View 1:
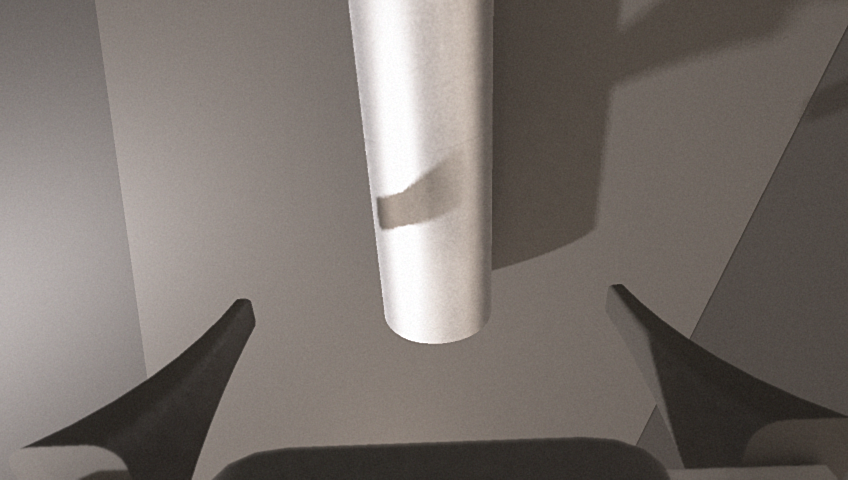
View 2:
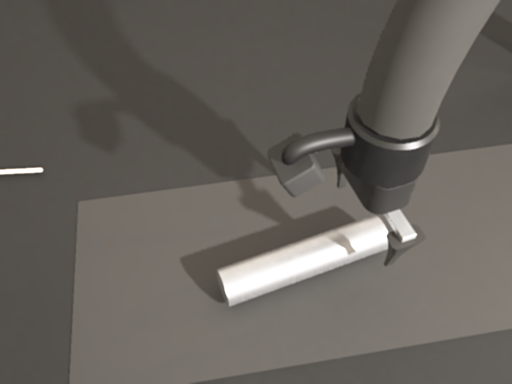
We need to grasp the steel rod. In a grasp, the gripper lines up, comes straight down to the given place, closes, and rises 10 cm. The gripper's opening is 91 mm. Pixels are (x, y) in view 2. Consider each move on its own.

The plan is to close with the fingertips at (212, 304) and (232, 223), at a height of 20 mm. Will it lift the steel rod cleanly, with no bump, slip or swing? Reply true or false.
false

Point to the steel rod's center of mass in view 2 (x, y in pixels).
(303, 259)

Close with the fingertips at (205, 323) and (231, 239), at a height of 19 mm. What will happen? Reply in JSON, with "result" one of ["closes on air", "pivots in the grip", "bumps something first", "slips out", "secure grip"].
{"result": "slips out"}
